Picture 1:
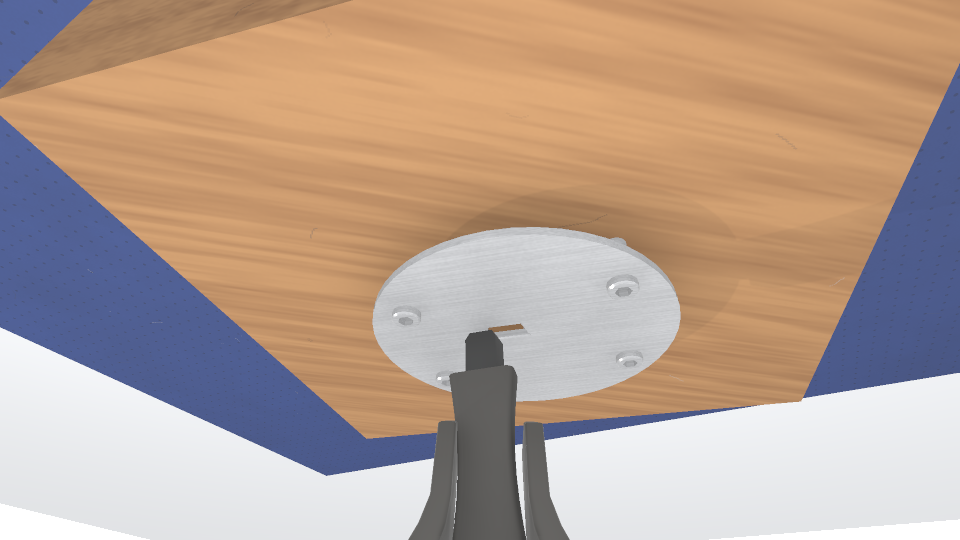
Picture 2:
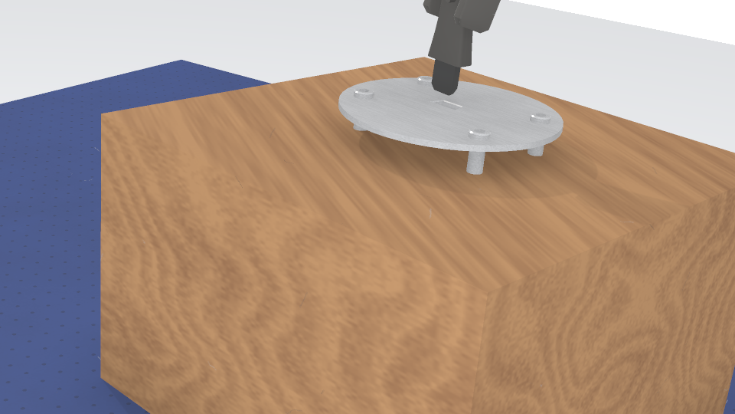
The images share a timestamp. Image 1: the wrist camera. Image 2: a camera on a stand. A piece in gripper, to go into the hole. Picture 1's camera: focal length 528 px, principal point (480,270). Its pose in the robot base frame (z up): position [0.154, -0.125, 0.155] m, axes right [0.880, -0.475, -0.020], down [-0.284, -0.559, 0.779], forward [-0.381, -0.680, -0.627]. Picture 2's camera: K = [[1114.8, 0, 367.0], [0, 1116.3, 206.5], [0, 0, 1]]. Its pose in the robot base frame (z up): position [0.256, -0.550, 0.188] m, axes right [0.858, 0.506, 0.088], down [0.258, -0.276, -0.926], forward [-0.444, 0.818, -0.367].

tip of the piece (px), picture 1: (482,334)
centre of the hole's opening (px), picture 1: (506,332)
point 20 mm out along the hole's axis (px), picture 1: (507,409)
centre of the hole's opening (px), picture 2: (447,104)
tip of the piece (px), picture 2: (444,92)
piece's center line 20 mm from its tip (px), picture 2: (453,34)
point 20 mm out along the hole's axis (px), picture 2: (454,45)
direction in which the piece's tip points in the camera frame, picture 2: [-0.13, 0.91, 0.40]
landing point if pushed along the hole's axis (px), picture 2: (443,98)
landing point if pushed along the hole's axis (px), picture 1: (482,326)
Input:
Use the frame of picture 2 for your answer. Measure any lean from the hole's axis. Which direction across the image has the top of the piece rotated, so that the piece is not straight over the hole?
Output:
Right
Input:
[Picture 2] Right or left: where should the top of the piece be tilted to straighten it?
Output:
left
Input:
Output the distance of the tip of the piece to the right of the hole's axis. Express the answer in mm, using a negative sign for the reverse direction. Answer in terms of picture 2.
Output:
-1.7
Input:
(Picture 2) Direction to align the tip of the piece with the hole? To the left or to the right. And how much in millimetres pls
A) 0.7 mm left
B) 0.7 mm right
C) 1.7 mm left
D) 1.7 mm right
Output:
D
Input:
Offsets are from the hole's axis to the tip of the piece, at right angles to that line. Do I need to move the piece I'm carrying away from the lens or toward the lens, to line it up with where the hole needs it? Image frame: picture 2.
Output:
I need to move it toward the lens.
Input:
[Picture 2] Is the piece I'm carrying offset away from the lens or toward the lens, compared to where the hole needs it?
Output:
It's offset away from the lens.
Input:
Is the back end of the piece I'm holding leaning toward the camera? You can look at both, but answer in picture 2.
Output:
Yes.
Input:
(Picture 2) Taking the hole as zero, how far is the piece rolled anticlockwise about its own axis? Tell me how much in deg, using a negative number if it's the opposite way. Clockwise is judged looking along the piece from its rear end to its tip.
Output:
-1
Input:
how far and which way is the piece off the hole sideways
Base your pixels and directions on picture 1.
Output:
5.9 mm left
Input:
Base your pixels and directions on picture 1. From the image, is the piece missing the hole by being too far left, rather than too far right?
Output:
Yes
